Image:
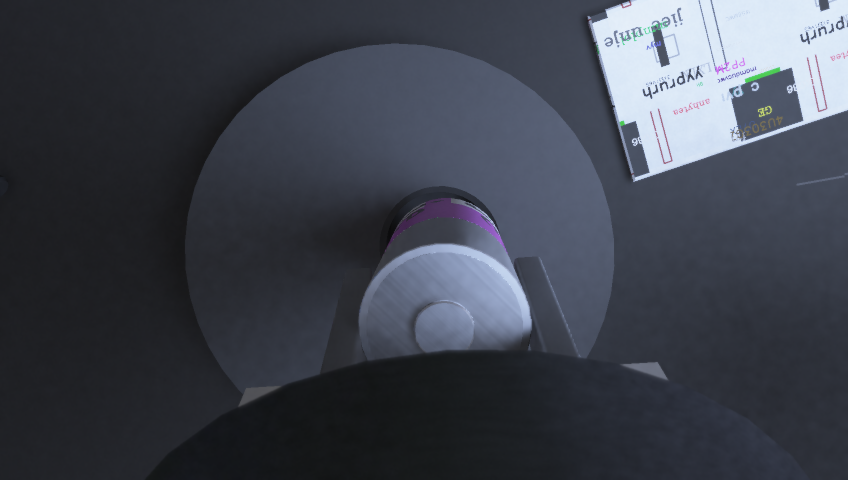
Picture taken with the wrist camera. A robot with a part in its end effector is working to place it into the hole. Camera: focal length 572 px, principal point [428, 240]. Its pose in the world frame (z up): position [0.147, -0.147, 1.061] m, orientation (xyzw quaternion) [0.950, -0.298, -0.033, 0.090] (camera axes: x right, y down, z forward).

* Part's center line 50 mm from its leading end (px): [444, 309]
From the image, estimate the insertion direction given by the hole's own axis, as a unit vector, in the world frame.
[0.00, 0.00, -1.00]
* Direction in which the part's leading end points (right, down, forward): [0.04, -0.21, 0.98]
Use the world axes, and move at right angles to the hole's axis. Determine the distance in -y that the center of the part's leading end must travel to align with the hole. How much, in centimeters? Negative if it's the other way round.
-0.1
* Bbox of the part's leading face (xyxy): [390, 198, 502, 306]
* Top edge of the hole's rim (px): [440, 192]
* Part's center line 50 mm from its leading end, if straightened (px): [451, 304]
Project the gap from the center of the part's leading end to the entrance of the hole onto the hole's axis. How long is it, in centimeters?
Unclear from nearly end-on: probably 0.2 to 2.1 cm. A look from the side would settle it.
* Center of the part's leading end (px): [446, 253]
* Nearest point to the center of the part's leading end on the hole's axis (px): [440, 254]
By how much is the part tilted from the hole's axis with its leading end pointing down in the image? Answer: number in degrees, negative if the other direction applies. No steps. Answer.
-1
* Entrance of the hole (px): [440, 246]
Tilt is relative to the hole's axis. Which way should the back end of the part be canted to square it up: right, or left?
It should be canted right.
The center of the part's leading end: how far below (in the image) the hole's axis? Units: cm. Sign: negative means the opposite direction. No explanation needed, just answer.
0.0
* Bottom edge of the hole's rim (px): [439, 299]
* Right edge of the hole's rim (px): [494, 246]
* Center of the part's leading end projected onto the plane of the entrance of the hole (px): [445, 246]
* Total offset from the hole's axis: 0.2 cm
